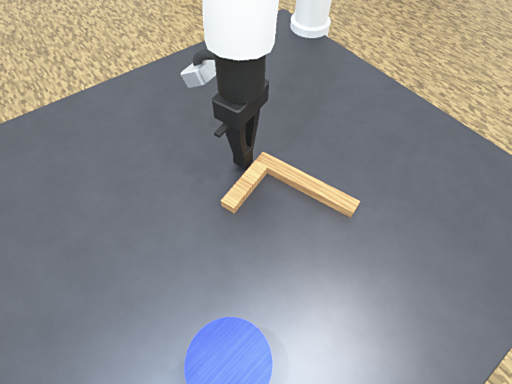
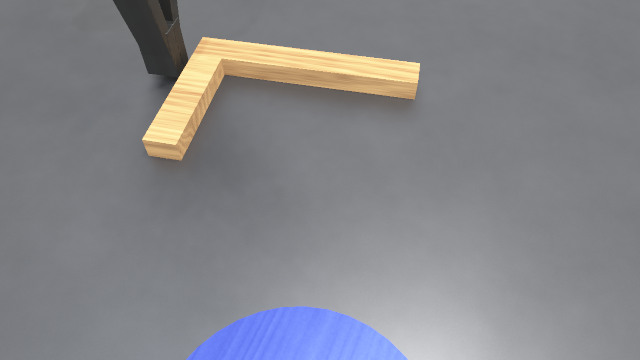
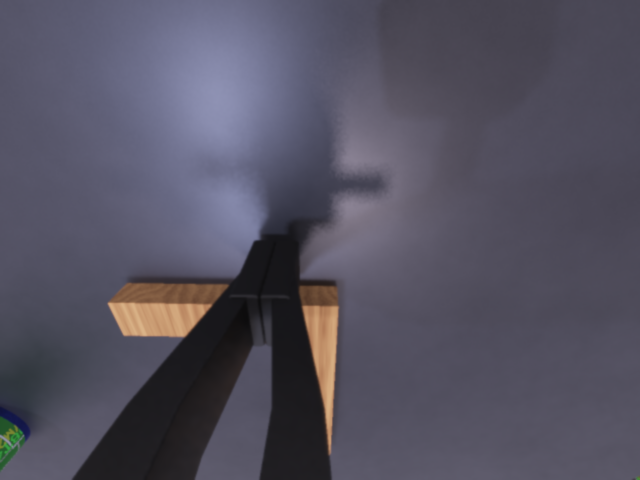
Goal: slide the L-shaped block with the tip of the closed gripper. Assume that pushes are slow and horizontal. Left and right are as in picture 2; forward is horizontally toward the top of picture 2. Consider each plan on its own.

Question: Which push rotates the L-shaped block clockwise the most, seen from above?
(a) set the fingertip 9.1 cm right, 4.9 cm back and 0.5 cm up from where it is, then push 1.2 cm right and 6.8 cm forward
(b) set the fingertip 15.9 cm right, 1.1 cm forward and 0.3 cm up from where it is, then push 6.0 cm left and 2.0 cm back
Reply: (b)
